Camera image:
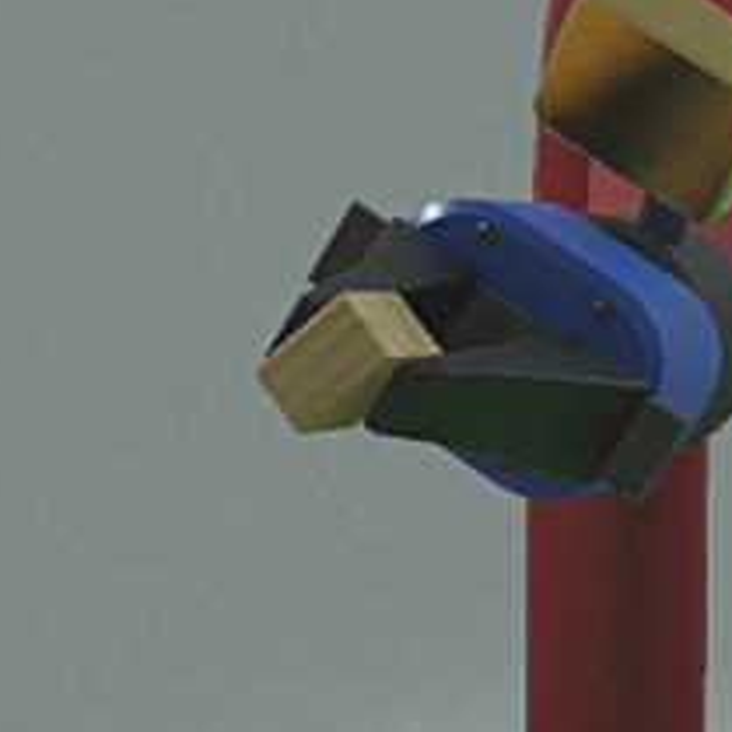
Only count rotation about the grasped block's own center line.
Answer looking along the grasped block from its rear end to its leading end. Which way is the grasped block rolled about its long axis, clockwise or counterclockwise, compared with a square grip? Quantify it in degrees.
19 deg counterclockwise
